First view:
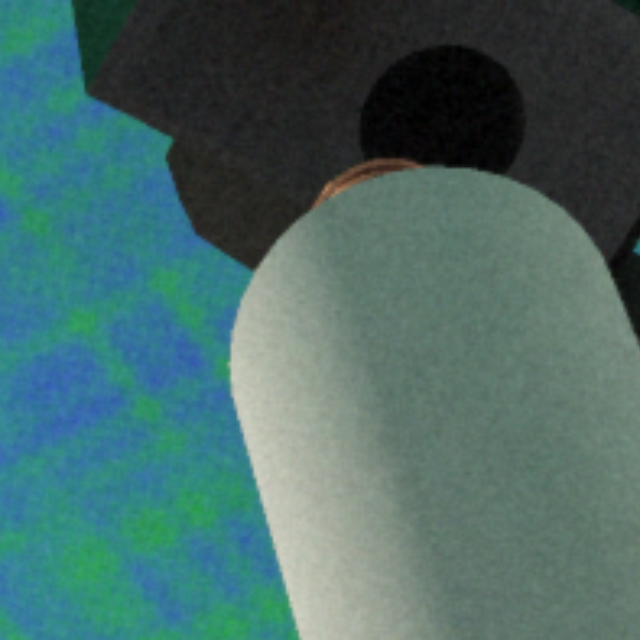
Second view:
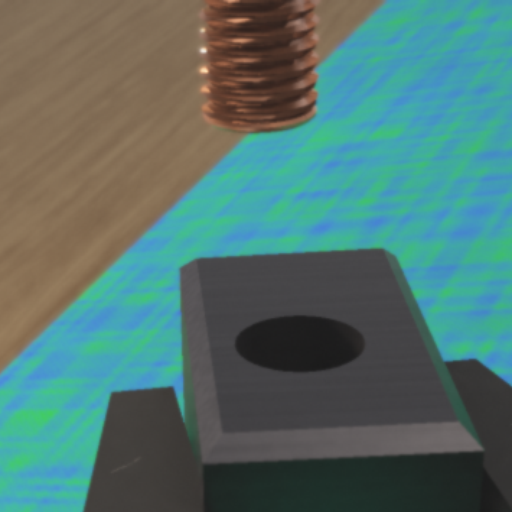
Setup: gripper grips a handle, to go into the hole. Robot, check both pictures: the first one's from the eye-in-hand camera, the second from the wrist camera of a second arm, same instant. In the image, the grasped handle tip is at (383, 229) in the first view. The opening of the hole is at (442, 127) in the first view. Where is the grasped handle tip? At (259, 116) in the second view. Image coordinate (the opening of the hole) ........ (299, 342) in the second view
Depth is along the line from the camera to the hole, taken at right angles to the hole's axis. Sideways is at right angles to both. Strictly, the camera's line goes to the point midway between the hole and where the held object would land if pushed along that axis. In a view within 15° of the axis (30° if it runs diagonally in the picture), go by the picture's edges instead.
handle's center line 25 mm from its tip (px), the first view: (439, 394)
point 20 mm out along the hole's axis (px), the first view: (487, 238)
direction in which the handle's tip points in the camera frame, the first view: [-0.06, -0.55, 0.83]
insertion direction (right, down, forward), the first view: [-0.06, -0.55, 0.83]
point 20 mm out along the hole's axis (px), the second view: (301, 119)
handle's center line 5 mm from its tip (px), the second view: (259, 58)
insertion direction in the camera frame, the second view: [0.07, 0.88, 0.48]
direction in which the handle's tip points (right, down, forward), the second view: [0.07, 0.88, 0.48]
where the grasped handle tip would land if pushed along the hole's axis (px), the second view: (260, 317)
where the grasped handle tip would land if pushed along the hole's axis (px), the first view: (348, 126)
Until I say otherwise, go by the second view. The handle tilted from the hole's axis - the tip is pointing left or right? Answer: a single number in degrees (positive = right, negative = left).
0
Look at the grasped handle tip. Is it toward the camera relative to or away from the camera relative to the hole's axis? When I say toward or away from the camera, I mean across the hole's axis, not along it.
away
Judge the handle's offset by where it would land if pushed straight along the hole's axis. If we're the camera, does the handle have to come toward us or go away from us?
toward us
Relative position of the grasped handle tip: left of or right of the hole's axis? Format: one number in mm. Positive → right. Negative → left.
-3
